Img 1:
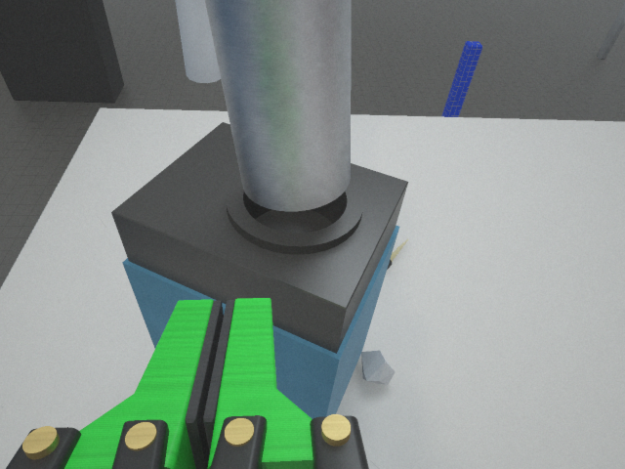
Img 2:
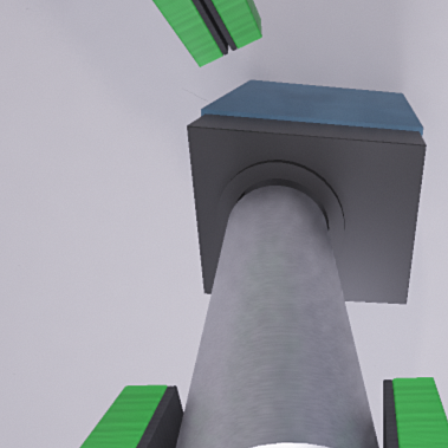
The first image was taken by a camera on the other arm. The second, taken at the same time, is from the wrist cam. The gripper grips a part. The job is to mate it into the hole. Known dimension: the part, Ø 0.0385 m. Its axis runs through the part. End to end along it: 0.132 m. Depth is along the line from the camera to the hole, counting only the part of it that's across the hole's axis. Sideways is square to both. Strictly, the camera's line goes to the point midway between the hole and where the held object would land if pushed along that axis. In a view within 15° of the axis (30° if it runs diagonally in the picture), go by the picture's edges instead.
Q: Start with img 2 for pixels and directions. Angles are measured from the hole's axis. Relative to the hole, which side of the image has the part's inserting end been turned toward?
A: Left
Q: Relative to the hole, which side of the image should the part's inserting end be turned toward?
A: Right
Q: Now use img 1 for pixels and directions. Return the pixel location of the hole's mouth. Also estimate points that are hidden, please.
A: (295,196)
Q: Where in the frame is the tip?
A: (296,177)
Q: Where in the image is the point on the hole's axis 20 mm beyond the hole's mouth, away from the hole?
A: (298,151)
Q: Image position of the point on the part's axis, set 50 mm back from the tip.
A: (281,28)
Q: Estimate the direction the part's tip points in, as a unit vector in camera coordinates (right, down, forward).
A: [0.06, 0.74, 0.67]
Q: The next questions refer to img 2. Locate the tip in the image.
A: (278,233)
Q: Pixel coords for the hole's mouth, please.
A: (281,225)
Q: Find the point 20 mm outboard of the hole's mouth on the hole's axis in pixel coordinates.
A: (274,245)
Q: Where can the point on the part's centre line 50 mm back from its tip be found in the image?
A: (278,295)
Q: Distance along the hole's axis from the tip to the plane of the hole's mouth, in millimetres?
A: 8.7 mm
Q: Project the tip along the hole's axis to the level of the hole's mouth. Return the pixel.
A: (281,225)
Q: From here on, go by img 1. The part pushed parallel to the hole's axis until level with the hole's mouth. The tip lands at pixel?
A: (295,196)
